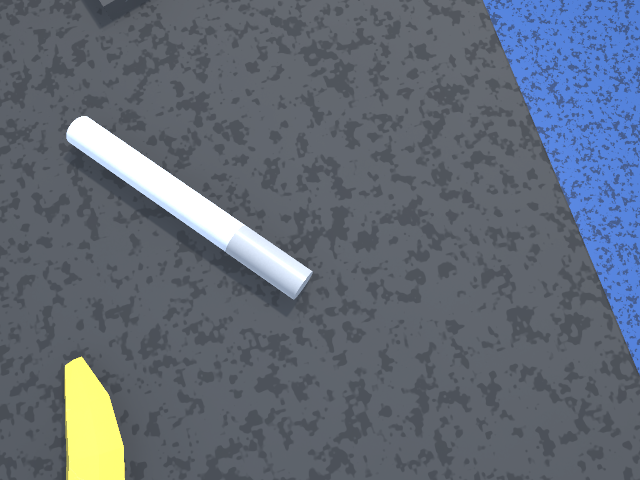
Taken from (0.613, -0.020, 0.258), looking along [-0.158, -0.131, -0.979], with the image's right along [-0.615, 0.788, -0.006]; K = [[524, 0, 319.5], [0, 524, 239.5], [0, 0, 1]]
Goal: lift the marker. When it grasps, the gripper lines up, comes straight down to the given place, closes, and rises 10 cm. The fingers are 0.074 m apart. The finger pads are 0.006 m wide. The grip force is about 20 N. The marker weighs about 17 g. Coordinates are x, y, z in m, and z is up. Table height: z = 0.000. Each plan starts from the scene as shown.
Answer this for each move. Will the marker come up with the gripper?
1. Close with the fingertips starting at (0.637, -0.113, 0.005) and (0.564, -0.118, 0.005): Yes
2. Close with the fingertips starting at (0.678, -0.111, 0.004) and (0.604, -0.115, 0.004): No
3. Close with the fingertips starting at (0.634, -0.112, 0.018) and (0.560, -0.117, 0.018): No
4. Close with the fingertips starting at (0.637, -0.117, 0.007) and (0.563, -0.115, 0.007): Yes
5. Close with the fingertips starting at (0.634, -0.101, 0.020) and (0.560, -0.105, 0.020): No
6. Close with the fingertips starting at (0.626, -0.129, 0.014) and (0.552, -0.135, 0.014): No
